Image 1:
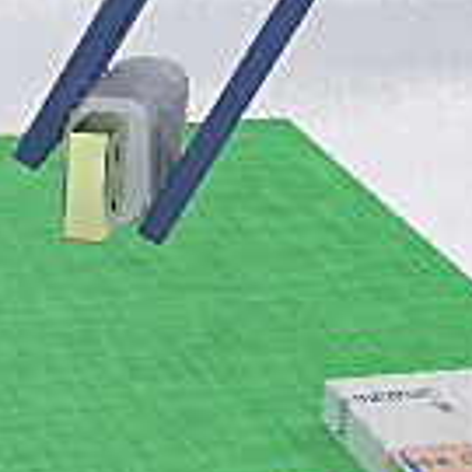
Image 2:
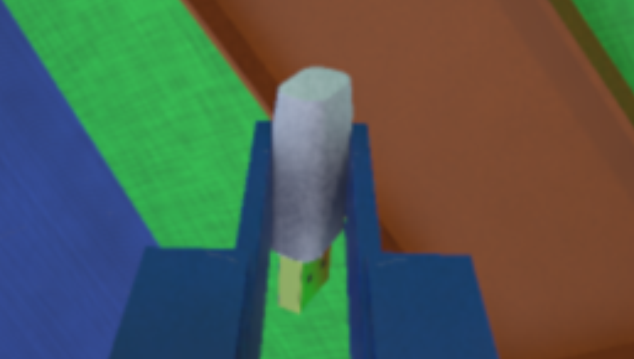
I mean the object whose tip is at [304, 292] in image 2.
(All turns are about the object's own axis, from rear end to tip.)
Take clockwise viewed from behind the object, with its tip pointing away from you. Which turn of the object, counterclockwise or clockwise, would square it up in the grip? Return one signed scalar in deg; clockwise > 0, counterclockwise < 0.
-27

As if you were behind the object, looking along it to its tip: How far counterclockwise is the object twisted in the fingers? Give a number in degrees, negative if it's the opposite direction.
-27

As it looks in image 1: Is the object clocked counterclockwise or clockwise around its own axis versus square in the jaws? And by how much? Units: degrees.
27° counterclockwise
